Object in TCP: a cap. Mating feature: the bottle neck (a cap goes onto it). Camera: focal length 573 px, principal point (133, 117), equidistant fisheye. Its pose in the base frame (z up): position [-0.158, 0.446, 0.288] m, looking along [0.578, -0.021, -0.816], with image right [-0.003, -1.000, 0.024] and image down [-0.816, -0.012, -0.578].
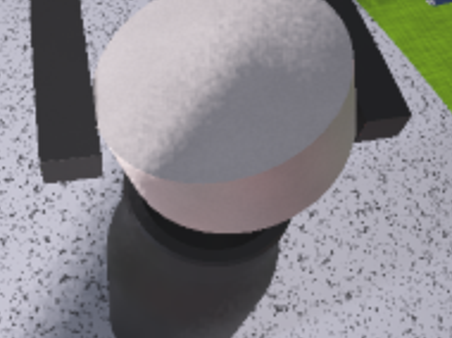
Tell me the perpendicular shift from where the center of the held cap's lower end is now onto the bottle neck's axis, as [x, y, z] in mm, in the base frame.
[4.6, 0.7, 0.0]

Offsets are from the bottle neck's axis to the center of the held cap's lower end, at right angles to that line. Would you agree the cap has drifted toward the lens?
Yes

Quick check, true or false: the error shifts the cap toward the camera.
True

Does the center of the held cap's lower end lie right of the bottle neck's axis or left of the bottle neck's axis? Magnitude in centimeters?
Right, 0.21 cm

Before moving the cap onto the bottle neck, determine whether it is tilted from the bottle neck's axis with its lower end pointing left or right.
Right

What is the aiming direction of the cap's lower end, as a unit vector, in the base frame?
[-0.04, -0.34, -0.94]

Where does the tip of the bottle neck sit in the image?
(211, 182)

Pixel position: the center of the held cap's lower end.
(237, 125)

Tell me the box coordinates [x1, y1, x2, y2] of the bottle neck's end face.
[127, 114, 293, 261]

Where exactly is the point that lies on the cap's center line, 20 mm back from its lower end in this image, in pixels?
(219, 71)

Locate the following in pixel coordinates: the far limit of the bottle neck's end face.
(231, 117)

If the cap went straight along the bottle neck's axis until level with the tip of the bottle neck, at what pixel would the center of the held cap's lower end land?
(215, 196)
